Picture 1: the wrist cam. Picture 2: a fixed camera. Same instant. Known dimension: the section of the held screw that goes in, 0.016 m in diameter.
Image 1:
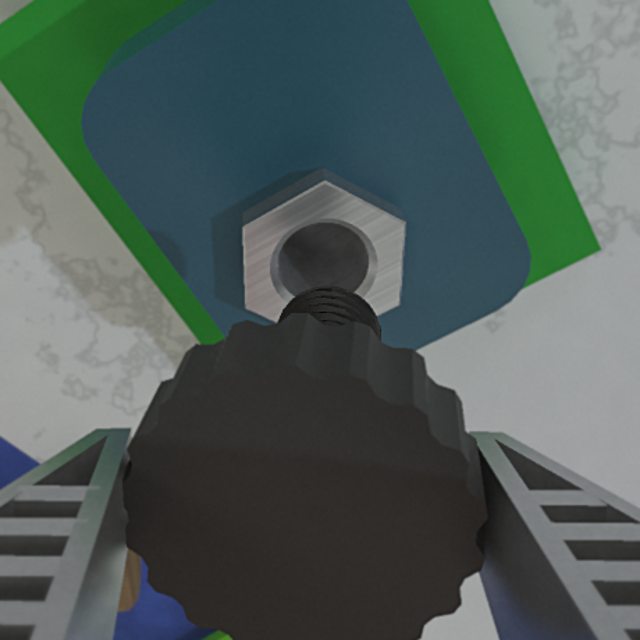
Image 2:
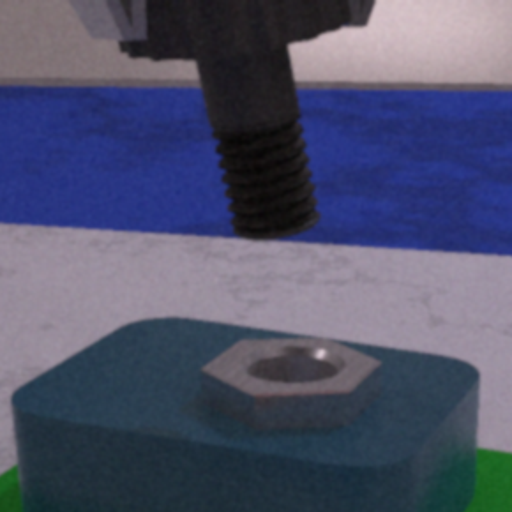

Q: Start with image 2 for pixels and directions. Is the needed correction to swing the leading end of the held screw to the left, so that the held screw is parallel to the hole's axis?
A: Yes
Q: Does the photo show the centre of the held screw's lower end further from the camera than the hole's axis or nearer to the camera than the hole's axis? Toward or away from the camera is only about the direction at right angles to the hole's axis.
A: Further
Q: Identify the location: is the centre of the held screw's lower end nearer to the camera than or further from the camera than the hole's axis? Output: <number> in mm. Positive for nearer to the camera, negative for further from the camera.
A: -1.1
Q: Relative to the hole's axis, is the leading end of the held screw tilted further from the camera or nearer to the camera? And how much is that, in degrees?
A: Further, 2°
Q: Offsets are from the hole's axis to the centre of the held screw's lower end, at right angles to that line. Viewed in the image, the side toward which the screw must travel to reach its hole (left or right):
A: Right
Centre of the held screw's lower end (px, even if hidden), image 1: (329, 331)
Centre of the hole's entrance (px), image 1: (323, 267)
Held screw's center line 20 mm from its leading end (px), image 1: (317, 401)
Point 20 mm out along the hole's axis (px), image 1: (333, 325)
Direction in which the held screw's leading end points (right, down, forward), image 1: [0.16, -0.42, 0.89]
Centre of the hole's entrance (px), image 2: (292, 364)
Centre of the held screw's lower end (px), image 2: (277, 226)
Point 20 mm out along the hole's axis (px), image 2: (291, 257)
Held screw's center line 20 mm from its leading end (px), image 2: (254, 112)
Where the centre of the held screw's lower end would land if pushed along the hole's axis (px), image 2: (279, 362)
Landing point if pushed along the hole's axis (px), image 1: (317, 256)
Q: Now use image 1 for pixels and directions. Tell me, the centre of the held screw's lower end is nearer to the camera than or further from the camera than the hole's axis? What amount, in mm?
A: Nearer, 2.4 mm
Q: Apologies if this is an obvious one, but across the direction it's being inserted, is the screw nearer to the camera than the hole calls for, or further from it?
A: nearer
